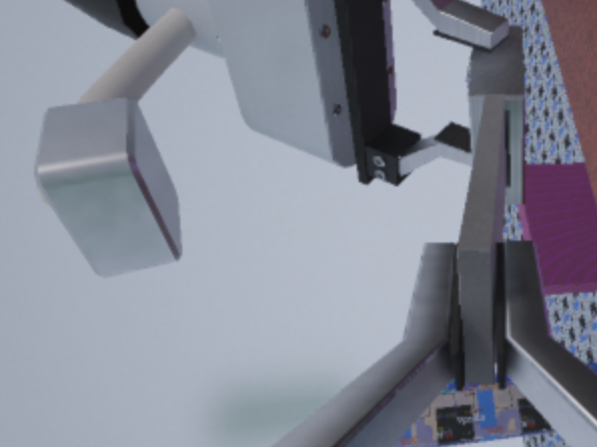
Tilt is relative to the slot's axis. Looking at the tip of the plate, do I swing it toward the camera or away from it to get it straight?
Toward
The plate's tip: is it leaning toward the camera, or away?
away
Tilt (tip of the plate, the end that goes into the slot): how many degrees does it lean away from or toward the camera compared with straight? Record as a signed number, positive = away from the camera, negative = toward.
12.2°
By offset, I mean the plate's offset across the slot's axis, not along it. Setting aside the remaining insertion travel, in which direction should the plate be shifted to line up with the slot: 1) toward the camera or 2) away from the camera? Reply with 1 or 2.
2
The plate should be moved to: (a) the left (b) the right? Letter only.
b
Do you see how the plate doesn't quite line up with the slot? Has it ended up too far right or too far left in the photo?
It's ended up too far left.
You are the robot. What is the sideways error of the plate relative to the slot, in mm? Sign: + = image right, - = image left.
-1.6 mm
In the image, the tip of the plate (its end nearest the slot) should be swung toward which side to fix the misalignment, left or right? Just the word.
left
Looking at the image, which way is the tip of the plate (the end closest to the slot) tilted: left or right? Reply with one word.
right
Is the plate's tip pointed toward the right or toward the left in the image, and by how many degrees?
Toward the right, 1.7°
